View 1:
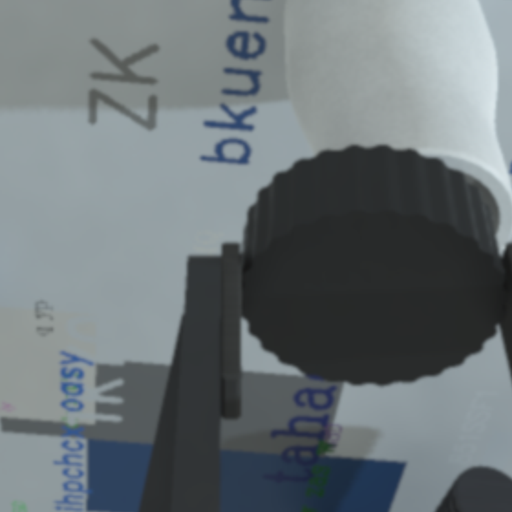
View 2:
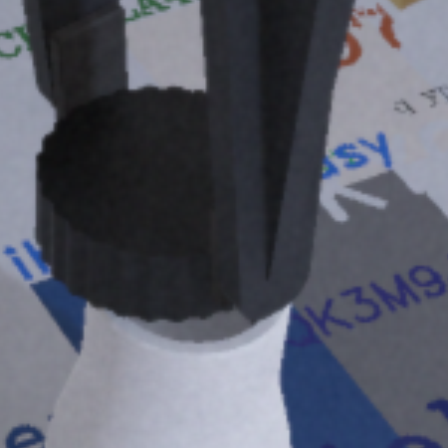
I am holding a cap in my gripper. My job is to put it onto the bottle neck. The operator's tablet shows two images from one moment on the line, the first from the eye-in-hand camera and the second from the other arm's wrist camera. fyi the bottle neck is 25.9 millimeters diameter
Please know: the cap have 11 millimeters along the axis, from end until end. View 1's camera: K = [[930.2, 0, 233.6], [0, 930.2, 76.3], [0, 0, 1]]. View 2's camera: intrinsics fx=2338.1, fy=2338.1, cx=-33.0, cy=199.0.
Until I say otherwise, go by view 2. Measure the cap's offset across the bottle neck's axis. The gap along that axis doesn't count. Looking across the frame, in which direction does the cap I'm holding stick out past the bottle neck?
To the left.
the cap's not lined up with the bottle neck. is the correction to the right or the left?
to the right
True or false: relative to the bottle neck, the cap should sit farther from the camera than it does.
False
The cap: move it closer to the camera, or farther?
Closer
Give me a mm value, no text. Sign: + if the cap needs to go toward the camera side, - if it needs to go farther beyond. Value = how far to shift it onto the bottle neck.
5.4
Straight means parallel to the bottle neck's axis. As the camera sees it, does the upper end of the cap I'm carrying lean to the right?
No
